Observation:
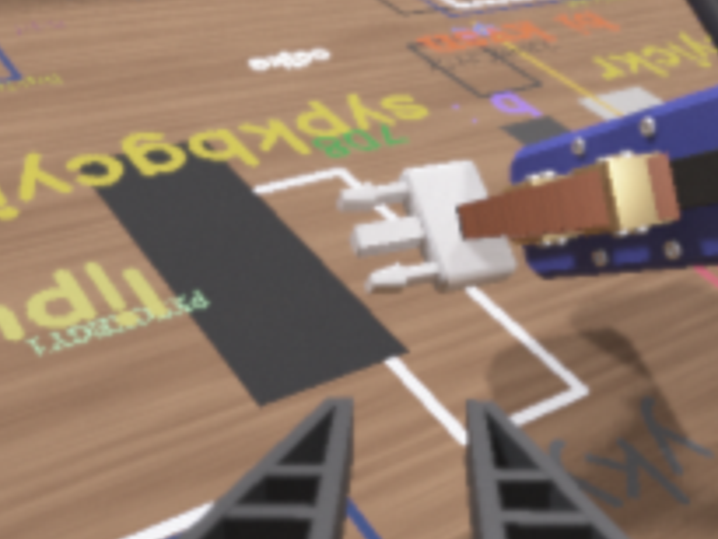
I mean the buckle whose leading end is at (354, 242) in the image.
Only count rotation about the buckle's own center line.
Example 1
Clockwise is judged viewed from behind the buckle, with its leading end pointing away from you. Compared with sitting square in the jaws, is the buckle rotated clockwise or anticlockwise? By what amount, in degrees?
25° clockwise
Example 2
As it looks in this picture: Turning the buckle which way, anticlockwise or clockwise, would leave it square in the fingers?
clockwise
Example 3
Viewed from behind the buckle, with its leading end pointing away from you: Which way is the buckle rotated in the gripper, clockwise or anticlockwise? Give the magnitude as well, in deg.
25° clockwise
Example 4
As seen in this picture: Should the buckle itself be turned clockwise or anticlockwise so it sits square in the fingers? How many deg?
25° clockwise
